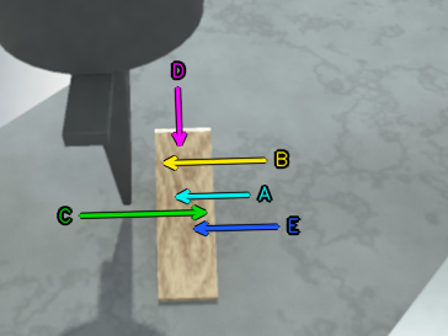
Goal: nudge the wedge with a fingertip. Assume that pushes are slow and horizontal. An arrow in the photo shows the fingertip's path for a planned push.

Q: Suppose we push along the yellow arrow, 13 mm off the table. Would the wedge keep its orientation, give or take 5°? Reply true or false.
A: false
